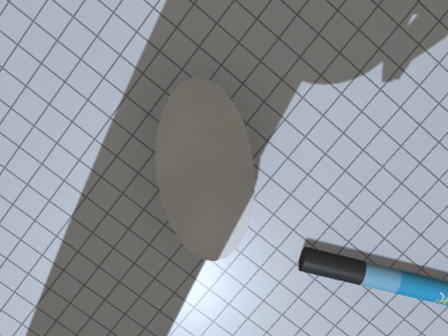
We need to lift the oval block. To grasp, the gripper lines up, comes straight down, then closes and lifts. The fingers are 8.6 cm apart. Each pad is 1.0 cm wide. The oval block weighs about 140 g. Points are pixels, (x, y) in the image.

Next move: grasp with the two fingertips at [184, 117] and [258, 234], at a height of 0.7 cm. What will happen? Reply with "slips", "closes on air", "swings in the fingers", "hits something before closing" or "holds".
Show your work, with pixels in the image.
Way in: a finger hits the oval block at [182, 105].
Answer: hits something before closing
